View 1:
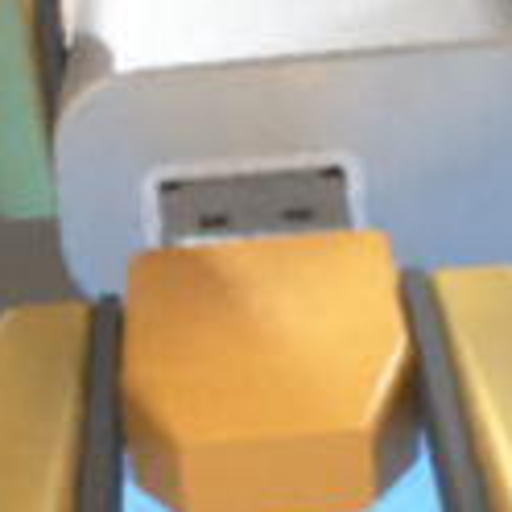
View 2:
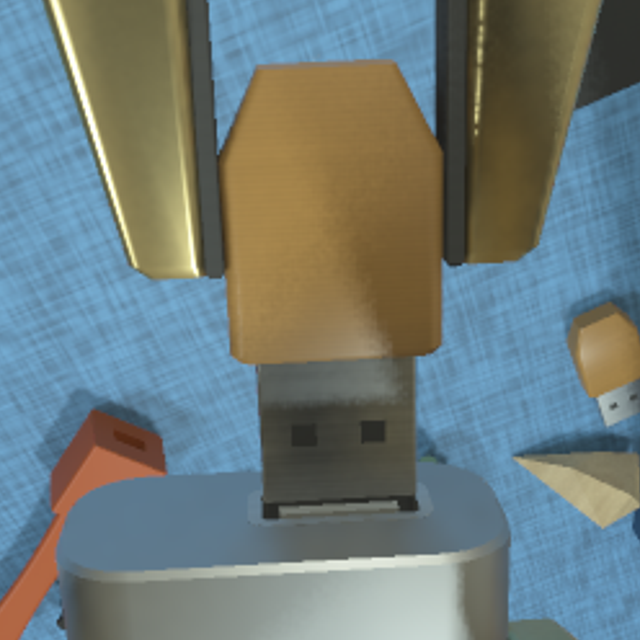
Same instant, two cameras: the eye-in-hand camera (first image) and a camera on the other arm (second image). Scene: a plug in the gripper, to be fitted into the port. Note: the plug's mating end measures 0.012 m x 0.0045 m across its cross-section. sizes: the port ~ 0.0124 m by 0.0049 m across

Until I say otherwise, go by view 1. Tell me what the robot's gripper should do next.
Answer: It's lined up and straight, so slide it straight in.
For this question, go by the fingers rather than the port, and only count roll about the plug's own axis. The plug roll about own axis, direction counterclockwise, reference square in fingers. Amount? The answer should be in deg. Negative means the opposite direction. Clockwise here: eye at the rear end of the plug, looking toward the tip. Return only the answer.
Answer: 0
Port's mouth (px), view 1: (254, 206)
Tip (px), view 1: (254, 213)
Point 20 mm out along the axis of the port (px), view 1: (266, 350)
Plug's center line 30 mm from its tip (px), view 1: (276, 455)
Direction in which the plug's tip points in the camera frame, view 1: [-0.09, -0.32, 0.94]
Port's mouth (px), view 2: (339, 503)
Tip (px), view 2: (338, 489)
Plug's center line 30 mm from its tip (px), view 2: (326, 98)
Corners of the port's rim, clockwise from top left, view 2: (261, 495), (412, 486), (420, 512), (261, 520)
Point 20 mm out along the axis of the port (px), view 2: (331, 256)
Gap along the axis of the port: 1.2 mm
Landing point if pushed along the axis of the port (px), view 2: (339, 503)
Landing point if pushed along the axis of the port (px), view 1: (254, 206)
